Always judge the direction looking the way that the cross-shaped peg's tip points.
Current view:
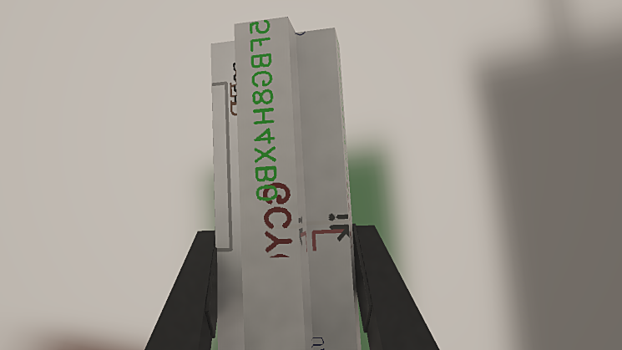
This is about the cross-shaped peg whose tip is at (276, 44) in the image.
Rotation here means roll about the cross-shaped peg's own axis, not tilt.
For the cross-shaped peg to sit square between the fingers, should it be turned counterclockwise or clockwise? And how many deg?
Clockwise, 12.2°
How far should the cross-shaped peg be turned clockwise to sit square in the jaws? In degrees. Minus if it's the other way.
12.2
